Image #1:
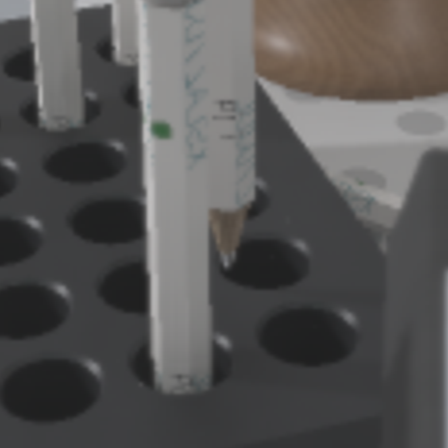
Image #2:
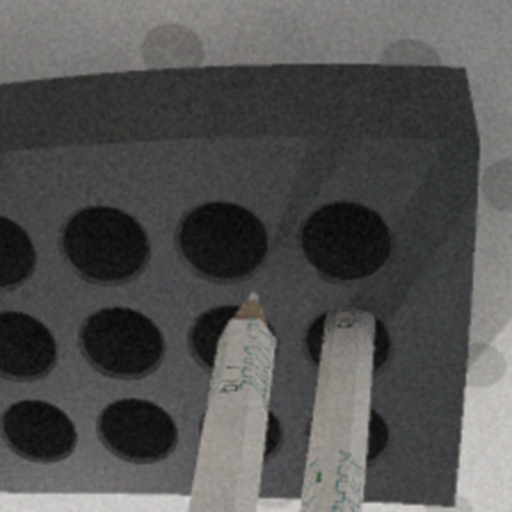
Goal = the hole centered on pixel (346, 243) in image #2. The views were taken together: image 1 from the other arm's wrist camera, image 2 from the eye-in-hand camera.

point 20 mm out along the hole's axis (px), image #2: x=340, y=295
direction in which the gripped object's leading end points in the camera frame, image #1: [0.05, 0.79, 0.61]
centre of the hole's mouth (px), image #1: x=308, y=332

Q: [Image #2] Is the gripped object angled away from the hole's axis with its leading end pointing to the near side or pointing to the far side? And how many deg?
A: 1 degree to the near side
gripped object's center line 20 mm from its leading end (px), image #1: x=226, y=173
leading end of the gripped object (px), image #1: x=228, y=266

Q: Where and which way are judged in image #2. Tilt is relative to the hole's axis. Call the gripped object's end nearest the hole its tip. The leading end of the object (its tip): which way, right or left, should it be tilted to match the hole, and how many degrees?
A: Right, 3°

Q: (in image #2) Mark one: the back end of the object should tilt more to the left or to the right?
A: left
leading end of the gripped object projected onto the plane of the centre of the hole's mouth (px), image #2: x=256, y=283

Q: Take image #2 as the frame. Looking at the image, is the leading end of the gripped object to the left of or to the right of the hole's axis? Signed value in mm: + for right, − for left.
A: -14.9

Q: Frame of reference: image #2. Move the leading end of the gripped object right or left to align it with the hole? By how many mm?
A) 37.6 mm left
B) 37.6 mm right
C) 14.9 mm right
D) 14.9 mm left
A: C

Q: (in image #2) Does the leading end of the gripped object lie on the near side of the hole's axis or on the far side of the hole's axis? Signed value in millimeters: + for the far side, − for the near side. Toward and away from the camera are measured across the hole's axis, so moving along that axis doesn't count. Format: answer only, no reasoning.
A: 12.1

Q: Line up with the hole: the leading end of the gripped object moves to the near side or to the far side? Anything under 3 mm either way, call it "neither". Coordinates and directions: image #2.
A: near side
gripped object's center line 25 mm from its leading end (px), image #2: x=242, y=369
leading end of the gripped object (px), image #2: x=253, y=294
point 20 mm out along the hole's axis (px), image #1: x=311, y=236
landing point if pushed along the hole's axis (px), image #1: x=228, y=286

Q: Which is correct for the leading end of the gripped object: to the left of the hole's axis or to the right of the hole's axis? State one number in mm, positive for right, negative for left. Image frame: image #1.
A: -14.2

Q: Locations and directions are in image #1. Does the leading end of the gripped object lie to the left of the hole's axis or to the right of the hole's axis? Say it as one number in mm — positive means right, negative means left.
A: -14.2

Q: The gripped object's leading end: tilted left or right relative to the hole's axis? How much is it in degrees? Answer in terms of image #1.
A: 1 degree right

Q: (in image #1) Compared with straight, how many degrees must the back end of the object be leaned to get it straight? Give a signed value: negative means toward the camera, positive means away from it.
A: +3°
